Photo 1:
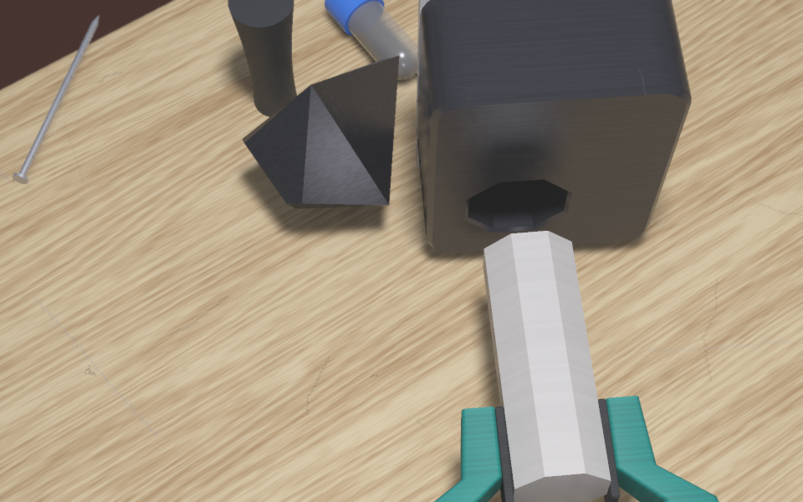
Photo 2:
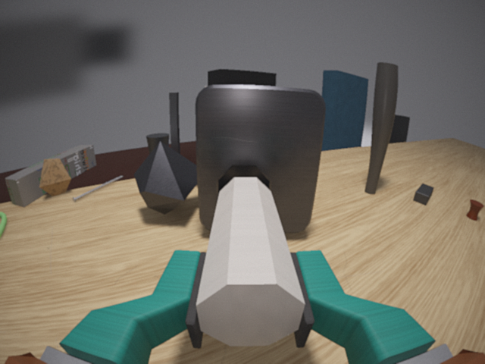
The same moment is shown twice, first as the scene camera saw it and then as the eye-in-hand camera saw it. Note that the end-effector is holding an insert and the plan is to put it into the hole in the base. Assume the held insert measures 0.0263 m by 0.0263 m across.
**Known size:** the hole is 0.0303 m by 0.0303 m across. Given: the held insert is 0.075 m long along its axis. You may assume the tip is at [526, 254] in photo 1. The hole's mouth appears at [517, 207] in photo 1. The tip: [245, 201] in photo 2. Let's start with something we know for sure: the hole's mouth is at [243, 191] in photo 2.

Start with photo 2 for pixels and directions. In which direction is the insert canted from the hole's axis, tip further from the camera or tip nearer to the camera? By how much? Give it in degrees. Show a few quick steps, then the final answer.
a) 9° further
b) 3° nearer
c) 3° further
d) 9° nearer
Tip at [245, 201]
50 mm back along its center line: [247, 261]
If it were straight, that would be at [246, 266]
The difference has a component of 5.0 px nearer to the camera
At about 2.18 px/mm, that's 5.0 / 2.18 = 2.3 mm
Its rear end leans asin(2.3 / 50) = 3° that way, so its tip points further from the camera
So: c

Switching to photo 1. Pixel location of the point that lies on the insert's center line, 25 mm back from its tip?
[537, 328]

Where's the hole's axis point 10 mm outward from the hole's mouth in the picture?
[521, 235]

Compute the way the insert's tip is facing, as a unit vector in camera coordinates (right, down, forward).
[-0.08, -0.87, 0.49]

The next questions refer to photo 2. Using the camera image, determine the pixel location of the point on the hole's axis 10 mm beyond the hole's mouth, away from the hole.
[243, 198]

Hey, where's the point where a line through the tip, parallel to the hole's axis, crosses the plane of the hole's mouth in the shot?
[244, 188]

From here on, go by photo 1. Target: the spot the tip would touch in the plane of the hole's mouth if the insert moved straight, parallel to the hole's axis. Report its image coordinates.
[520, 203]
